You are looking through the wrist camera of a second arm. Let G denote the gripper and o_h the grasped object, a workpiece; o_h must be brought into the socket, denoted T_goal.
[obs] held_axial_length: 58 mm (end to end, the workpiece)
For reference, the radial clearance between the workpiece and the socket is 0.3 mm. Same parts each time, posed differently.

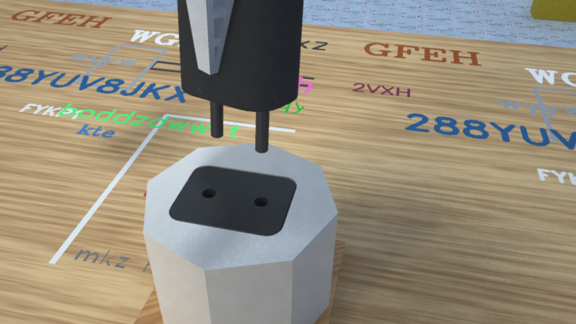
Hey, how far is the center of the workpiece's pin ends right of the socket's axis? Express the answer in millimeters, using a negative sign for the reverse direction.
2.4

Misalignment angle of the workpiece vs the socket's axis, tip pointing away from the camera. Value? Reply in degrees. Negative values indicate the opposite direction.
-10

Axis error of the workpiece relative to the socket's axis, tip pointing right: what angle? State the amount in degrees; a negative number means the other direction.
-3

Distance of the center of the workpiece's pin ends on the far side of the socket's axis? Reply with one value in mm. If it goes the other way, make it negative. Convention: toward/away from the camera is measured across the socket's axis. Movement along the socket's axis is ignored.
6.2

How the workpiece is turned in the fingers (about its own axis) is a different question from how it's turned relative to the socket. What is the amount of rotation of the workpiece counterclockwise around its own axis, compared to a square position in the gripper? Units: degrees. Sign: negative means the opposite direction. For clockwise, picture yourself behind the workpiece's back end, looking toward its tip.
0
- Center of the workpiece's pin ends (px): (238, 143)
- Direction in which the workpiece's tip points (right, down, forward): [-0.05, 0.89, 0.45]

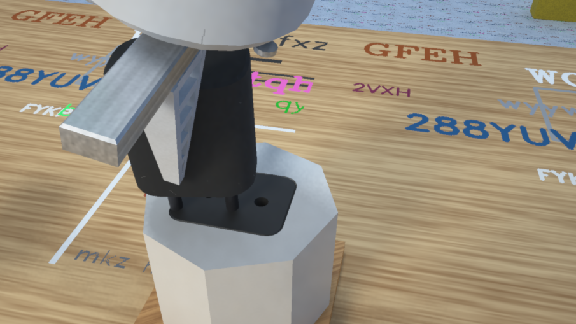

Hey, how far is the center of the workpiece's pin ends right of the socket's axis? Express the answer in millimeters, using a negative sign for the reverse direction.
-10.6

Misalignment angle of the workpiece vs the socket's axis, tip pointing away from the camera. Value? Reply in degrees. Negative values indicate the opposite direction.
6

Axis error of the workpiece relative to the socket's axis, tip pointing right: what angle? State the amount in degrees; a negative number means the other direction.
2

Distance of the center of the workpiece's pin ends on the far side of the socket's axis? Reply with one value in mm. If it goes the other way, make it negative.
-4.2

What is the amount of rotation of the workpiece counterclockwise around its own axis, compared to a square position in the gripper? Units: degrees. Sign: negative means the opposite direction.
12
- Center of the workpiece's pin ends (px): (204, 207)
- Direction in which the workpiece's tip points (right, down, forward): [0.01, 0.72, 0.69]

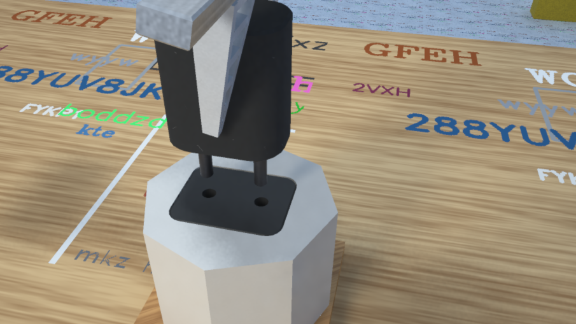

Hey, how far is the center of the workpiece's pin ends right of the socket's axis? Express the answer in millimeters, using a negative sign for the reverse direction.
0.0

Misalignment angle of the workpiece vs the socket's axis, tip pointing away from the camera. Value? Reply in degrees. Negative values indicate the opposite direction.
0

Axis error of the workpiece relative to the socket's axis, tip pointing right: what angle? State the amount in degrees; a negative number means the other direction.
0

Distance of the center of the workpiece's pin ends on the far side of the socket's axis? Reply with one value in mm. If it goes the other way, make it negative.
0.0

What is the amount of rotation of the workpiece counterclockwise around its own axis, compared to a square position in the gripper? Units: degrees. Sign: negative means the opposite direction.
0
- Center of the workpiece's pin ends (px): (233, 179)
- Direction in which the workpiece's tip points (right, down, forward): [-0.01, 0.79, 0.61]

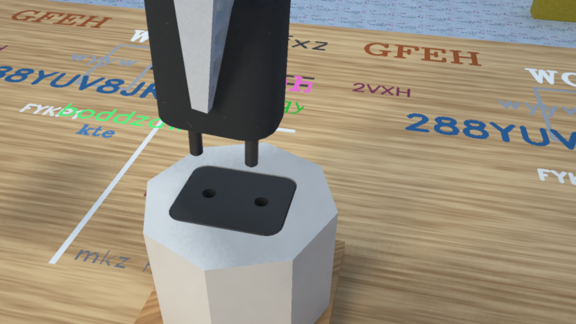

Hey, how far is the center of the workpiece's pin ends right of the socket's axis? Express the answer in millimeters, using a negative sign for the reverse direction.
-2.8

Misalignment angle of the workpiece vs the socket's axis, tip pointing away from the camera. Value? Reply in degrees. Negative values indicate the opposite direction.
2

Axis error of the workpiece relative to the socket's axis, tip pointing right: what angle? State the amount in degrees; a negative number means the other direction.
-2

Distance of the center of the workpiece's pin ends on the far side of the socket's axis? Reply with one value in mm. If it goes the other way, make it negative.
0.6

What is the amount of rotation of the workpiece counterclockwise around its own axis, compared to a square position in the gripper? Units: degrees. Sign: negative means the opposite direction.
0
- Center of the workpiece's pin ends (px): (223, 158)
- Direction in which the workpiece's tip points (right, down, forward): [-0.05, 0.77, 0.64]

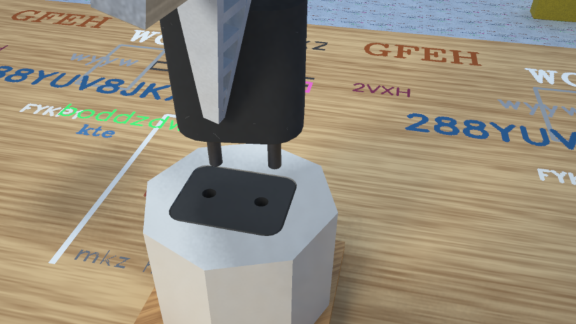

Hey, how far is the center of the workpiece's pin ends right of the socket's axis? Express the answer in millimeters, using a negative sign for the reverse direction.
4.1

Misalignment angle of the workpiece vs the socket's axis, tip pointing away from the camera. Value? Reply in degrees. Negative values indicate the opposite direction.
3

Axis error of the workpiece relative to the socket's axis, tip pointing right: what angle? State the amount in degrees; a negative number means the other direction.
1

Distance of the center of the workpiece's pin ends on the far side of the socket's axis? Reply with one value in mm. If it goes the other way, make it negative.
-4.2

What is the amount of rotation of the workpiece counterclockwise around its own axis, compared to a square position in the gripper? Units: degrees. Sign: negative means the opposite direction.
18
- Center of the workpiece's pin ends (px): (245, 164)
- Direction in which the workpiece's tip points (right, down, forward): [0.00, 0.76, 0.65]
